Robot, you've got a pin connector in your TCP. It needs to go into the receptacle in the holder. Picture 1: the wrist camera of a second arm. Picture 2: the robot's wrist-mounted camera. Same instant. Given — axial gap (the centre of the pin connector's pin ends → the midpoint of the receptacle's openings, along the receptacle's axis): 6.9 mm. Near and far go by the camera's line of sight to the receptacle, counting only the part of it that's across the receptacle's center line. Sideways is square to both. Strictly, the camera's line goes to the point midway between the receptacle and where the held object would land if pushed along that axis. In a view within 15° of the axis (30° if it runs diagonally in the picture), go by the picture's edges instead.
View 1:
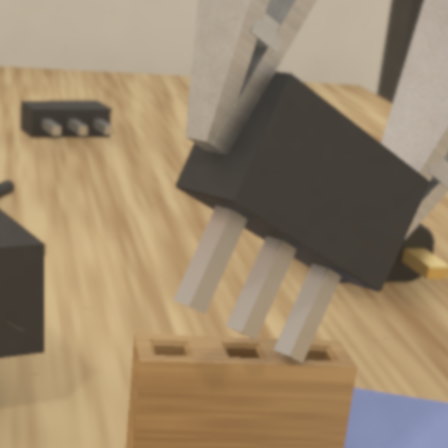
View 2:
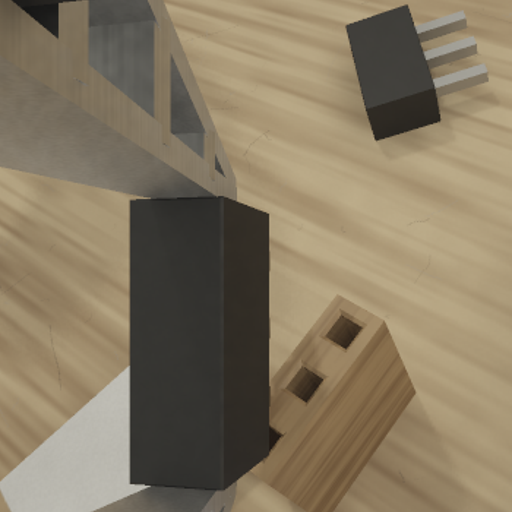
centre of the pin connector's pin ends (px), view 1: (241, 333)
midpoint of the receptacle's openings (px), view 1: (243, 350)
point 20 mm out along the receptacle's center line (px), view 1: (257, 232)
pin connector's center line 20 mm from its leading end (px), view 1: (294, 213)
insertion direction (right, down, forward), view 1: [-0.07, 0.91, 0.40]
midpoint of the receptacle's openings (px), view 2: (303, 382)
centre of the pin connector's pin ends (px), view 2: (261, 328)
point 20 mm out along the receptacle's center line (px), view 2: (264, 334)
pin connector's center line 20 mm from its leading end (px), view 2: (218, 335)
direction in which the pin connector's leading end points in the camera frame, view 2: [0.23, 0.00, 0.97]
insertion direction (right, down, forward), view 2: [0.28, 0.48, 0.83]
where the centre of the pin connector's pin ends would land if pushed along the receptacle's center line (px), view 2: (274, 344)
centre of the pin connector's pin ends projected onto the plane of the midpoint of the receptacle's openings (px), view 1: (236, 374)

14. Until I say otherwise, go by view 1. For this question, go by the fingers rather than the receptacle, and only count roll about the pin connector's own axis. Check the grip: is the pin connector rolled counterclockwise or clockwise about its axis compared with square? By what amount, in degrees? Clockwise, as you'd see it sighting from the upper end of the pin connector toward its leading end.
0°

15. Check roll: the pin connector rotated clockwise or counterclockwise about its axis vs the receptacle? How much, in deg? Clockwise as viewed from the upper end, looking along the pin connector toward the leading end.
counterclockwise, 31°

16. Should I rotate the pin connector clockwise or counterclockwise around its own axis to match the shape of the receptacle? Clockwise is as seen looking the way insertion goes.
clockwise

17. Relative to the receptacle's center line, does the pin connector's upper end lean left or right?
right

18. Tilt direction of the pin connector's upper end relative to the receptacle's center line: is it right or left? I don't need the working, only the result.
right

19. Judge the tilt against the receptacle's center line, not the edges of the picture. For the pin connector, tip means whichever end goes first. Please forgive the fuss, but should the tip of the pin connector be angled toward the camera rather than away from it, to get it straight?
No

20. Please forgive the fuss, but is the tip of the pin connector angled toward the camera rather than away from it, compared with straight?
Yes

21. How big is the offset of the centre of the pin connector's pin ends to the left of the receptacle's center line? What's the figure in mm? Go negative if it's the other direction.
1

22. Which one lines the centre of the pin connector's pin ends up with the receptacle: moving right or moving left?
right

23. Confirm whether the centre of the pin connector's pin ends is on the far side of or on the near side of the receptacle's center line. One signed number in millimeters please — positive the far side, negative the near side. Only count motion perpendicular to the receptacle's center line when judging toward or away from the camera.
-10

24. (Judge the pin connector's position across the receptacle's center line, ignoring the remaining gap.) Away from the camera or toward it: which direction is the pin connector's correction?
Away from the camera.
